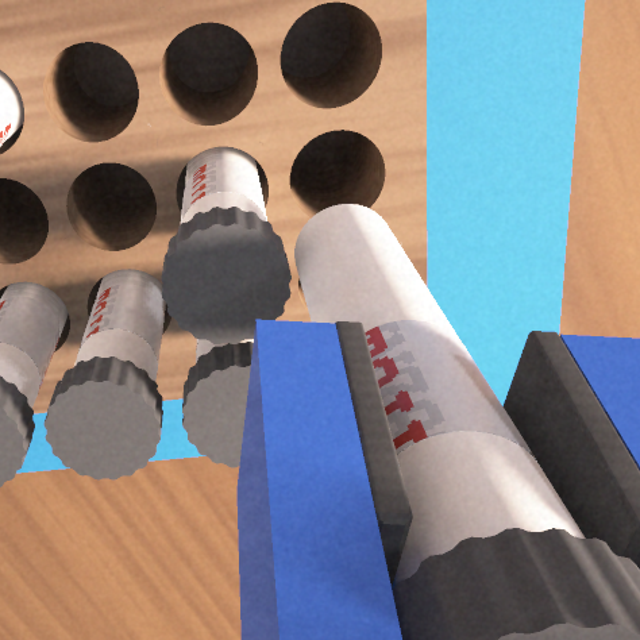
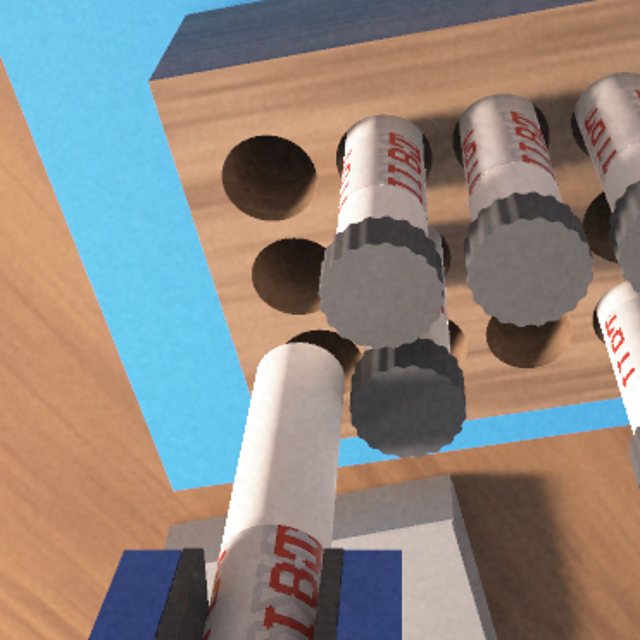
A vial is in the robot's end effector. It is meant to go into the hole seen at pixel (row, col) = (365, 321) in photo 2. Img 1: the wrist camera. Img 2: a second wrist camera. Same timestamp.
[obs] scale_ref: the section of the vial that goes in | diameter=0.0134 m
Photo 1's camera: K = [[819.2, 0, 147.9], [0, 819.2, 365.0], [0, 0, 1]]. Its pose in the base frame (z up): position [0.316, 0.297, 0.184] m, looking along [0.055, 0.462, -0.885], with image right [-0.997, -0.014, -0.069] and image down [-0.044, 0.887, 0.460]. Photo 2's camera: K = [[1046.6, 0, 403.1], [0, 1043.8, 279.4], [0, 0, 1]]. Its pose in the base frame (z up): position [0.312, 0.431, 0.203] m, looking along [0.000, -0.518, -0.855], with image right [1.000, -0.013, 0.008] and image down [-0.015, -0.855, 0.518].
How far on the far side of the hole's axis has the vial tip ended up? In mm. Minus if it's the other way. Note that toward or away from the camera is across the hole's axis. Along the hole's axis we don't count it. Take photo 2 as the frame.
-21.2
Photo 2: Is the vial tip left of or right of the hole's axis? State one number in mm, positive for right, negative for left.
-3.1
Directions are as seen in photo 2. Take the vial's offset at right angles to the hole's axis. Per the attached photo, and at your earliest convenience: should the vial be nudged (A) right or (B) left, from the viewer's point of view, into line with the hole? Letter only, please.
A
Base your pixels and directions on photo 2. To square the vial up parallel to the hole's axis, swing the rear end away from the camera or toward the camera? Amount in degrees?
0°
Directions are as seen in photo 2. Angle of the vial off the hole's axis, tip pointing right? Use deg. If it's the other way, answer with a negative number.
0
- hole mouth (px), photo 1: [330, 56]
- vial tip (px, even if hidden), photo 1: [342, 248]
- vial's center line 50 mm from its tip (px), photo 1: [428, 445]
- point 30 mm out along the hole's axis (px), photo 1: [360, 86]
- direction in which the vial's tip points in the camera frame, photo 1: [0.06, -0.46, 0.88]
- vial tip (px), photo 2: [301, 375]
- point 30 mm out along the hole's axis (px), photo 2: [310, 471]
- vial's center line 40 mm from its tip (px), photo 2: [273, 572]
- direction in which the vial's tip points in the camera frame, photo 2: [0.00, -0.52, 0.86]
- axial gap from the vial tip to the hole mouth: 32.1 mm
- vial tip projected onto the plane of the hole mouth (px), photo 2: [314, 268]
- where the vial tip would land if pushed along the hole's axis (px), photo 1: [316, 187]
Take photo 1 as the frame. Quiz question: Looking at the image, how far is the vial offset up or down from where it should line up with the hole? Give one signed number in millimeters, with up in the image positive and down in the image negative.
-21.4 mm
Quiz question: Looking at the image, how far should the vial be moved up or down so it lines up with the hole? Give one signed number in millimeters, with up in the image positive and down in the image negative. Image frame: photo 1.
+21.4 mm
